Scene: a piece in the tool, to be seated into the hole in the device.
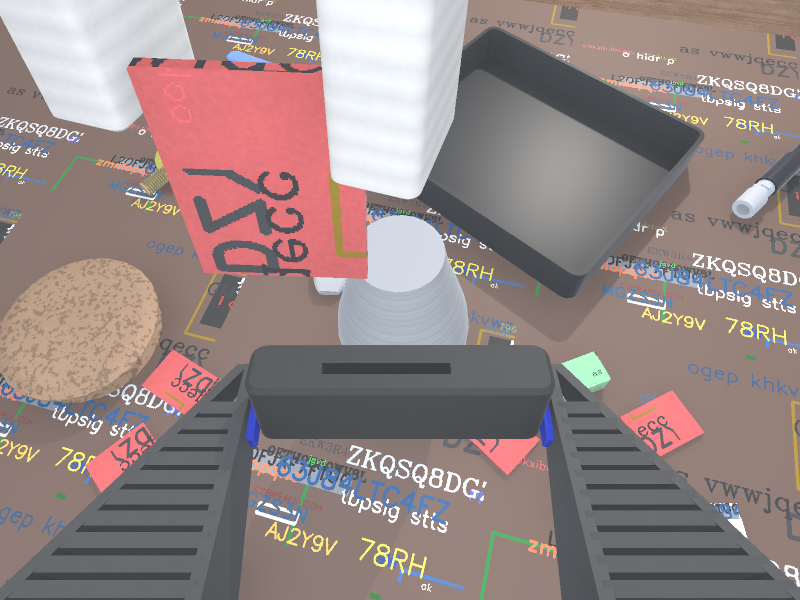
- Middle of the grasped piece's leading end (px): (287, 271)
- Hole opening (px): (386, 368)
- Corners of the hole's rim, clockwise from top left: (322, 363), (450, 363), (451, 373), (320, 373)
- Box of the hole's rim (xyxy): [320, 363, 451, 373]
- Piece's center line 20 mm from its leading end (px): (265, 161)
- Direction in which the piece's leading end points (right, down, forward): [-0.03, 0.62, 0.78]
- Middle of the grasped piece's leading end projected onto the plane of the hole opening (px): (309, 377)
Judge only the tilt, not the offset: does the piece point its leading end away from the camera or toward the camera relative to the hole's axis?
Away
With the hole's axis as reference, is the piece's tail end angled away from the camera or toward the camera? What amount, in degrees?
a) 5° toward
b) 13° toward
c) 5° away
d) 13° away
a
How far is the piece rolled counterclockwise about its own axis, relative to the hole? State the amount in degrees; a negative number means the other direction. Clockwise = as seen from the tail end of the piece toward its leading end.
-1
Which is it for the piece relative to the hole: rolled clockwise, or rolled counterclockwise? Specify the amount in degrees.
1° clockwise
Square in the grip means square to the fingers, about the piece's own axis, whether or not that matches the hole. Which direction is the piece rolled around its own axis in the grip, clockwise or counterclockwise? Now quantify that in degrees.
16° counterclockwise
